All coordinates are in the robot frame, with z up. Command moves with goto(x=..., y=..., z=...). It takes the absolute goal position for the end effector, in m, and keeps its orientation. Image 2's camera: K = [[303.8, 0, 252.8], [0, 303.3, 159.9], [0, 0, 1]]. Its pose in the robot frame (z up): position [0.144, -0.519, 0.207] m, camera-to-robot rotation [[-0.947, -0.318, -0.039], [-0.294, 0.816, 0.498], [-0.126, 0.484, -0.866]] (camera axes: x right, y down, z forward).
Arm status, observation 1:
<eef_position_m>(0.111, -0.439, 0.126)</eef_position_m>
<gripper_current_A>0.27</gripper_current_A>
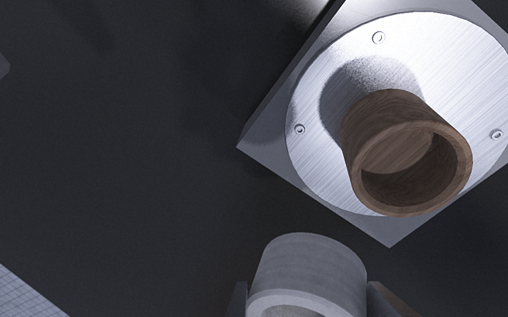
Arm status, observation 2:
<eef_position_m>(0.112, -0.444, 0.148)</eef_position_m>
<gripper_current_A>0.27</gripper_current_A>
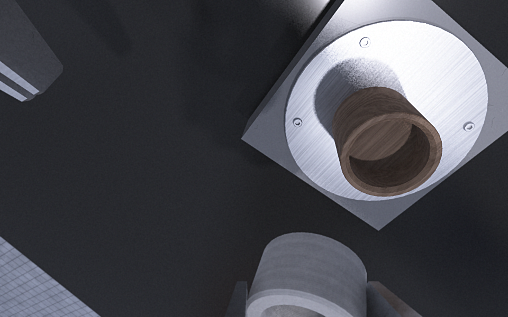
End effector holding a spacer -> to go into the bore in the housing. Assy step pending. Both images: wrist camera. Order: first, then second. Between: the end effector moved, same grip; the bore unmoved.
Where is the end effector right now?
(0.112, -0.444, 0.148)

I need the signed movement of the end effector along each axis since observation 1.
(0.001, -0.005, 0.022)

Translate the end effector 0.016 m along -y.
goto(x=0.112, y=-0.460, z=0.148)
